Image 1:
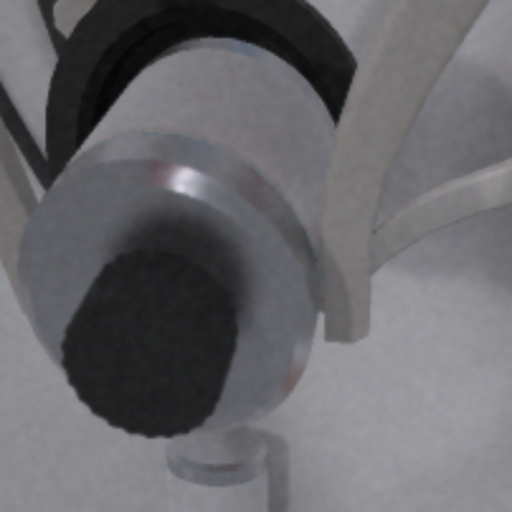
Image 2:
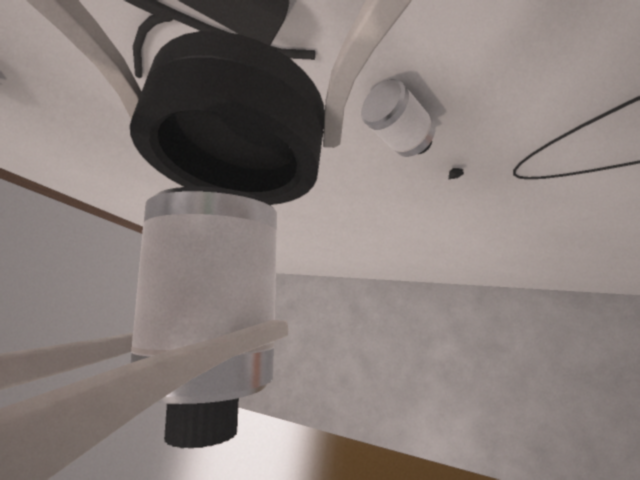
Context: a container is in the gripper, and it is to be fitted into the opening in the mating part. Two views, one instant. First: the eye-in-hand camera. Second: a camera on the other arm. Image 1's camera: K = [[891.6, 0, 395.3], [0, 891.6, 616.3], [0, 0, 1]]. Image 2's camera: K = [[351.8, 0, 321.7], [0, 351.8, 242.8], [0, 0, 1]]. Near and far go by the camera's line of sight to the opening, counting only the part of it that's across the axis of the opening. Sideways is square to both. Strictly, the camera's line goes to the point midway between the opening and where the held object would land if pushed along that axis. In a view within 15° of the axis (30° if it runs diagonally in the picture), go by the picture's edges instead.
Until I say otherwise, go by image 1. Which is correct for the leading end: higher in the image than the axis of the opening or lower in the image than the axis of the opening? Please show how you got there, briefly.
Leading end at (234, 163), opening at (214, 168)
Gap along the axis ≈ 19.7 mm
Pushed straight in, it lands at (247, 146)
Its miss has a component of 22.2 px toward the top of the picture
Scale that way ≈ 6.06 px/mm
Offset = 22.2 / 6.06 = 3.7 mm
=> higher
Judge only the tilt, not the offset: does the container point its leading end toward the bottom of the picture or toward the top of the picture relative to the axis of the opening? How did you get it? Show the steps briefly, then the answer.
Leading end at (234, 163)
50 mm back along its center line: (167, 314)
If it were straight, that would be at (181, 231)
The difference has a component of 86.2 px toward the bottom of the picture
At about 8.5 px/mm, that's 86.2 / 8.5 = 10.1 mm
Its back end leans asin(10.1 / 50) = 12° that way, so its leading end points toward the top of the picture
=> up
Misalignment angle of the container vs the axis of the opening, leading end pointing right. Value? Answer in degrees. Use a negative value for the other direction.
4
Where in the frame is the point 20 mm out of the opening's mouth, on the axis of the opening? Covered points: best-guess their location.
(197, 188)
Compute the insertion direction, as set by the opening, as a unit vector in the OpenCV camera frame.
[-0.02, -0.58, 0.82]
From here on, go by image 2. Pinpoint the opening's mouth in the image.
(228, 163)
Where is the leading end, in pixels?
(214, 205)
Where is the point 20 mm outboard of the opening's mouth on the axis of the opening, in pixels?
(216, 216)
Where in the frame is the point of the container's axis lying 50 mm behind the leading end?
(205, 380)
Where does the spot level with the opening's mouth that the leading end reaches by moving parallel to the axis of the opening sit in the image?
(228, 150)
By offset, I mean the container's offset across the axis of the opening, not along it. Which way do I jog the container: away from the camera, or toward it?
away
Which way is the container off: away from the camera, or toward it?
toward
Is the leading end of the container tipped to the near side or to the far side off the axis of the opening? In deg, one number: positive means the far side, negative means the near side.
-8
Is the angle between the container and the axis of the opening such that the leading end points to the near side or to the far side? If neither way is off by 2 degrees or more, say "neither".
near side
